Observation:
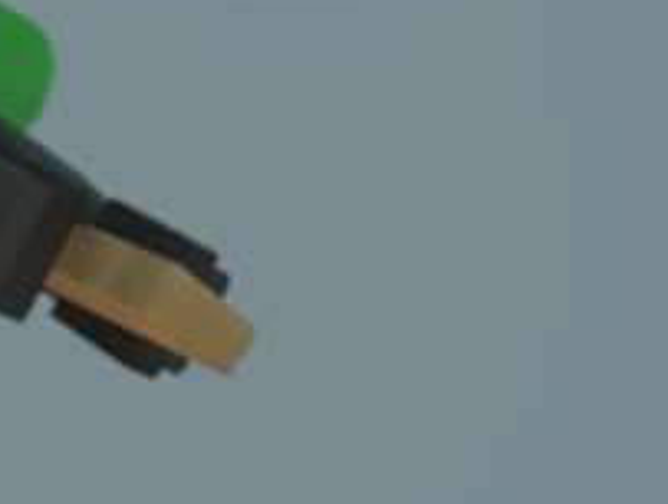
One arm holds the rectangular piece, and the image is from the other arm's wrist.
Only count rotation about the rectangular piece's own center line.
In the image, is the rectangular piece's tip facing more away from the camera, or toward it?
toward

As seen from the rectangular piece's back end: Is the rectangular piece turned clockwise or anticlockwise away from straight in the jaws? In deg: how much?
11 degrees anticlockwise

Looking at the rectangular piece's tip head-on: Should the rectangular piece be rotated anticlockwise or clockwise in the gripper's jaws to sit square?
anticlockwise

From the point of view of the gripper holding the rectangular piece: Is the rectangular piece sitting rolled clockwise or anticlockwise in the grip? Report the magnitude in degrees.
11 degrees anticlockwise
